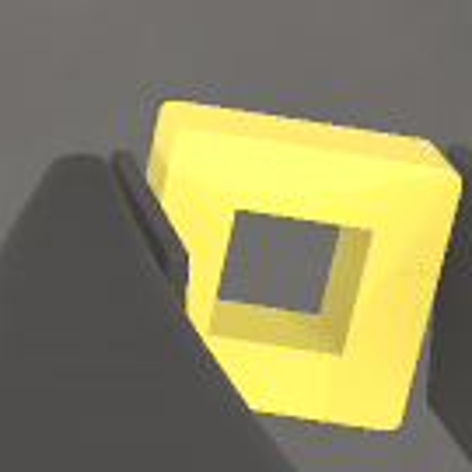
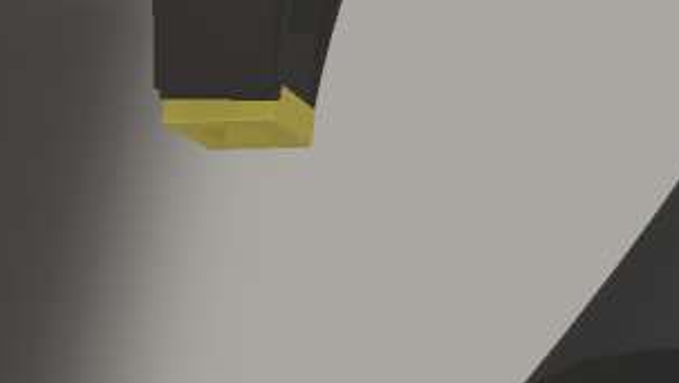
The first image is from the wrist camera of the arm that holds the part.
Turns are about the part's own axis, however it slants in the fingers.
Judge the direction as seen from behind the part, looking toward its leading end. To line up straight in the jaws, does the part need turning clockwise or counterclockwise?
Counterclockwise
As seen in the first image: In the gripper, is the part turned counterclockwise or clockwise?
Clockwise
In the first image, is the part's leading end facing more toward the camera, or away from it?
Away
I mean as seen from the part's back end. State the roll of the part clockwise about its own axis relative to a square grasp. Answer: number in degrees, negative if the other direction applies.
+9.2
